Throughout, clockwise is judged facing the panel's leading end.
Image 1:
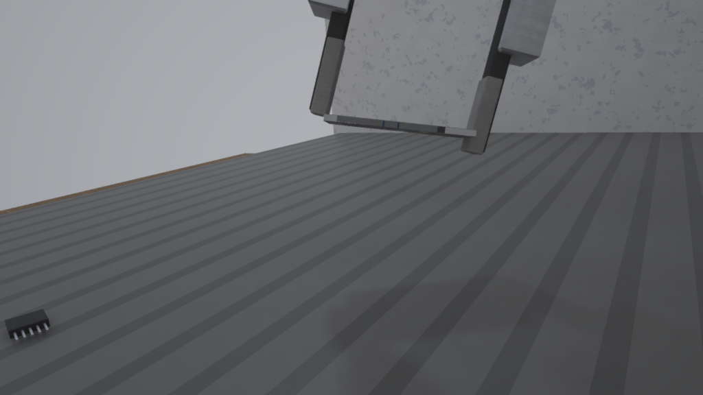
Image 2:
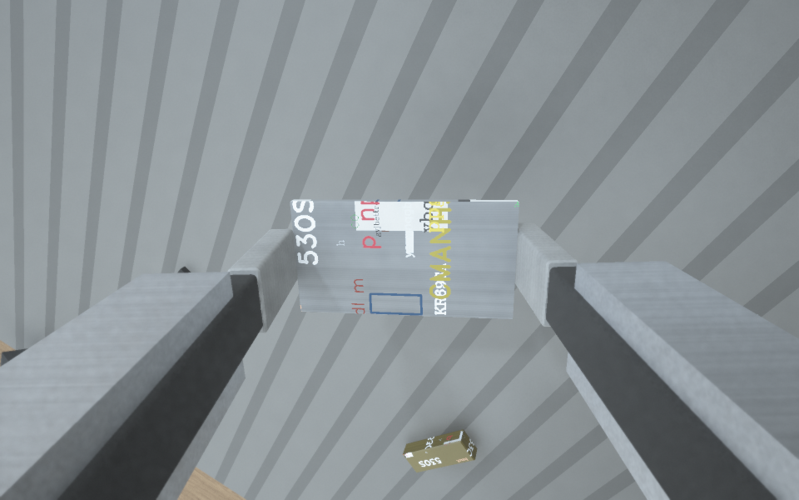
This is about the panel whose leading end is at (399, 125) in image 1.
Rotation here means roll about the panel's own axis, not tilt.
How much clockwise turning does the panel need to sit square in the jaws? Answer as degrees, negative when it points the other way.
8

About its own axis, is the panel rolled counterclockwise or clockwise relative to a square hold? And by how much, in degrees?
Counterclockwise, 8°
